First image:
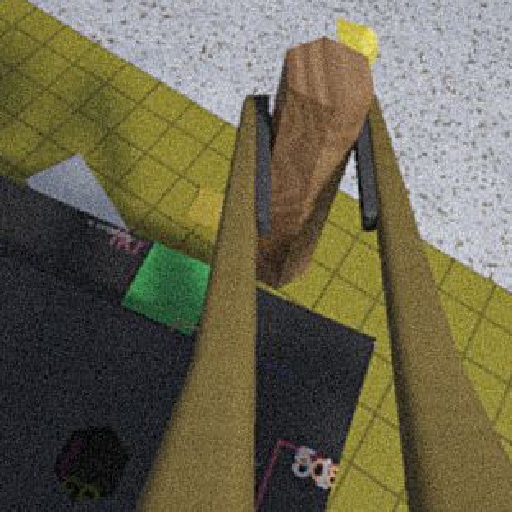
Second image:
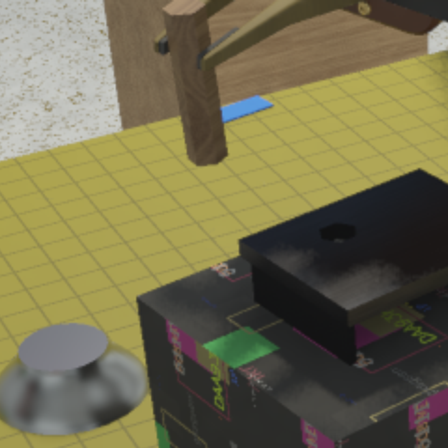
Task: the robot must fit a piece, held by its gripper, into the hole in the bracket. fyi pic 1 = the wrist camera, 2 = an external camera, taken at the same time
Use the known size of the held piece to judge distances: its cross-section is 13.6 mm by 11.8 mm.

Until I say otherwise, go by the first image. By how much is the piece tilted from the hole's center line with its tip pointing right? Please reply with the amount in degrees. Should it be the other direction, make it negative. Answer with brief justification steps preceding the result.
Tip at (274,256)
50 mm back along its center line: (327,80)
If it were straight, that would be at (321,92)
The difference has a component of 6.3 px right
At about 7.16 px/mm, that's 6.3 / 7.16 = 0.9 mm
Its tail end leans asin(0.9 / 50) = 1° that way, so its tip points left
=> -1
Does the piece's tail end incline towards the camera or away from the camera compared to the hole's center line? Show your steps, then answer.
If it were straight, the piece would be seen about 27° from end-on
It's seen about 30° from end-on
Its tail end leans 30 - 27 = 3° away from the camera, so its tip points towards the camera
=> away
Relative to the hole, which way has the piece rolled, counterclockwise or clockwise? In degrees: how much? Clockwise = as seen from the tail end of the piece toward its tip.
24° counterclockwise
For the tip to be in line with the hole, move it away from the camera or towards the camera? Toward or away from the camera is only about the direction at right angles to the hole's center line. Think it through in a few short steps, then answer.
The first image: tip at (274,256), hole at (92,462)
The second image: tip at (208,157), hole at (338,232)
Let g be the gap along the axis, d the offset away from the first image's camera, and s the offset to the right in the first image
s ≈ 30.5 mm
In the first image it looks 21.9 mm out along the axis: 0.23 g + 0.89 d - 0.39 s = 21.9
In the second image it looks 27.2 mm out along the axis: 0.88 g - 0.39 d + 0.27 s = 27.2
Solving: g = 34.4 mm, d = 29.1 mm
=> towards
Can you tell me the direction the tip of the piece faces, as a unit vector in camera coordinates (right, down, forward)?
[-0.15, 0.67, 0.73]
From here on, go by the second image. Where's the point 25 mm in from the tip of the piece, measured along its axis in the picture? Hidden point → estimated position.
(196,87)
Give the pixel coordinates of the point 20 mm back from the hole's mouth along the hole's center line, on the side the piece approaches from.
(335,179)
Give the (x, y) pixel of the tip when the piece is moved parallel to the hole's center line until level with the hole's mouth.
(218,248)
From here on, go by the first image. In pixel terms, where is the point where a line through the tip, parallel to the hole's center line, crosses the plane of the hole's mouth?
(254,325)
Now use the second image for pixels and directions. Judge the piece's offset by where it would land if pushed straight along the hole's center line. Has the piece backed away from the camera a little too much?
No
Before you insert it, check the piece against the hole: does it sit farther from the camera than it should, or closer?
Closer
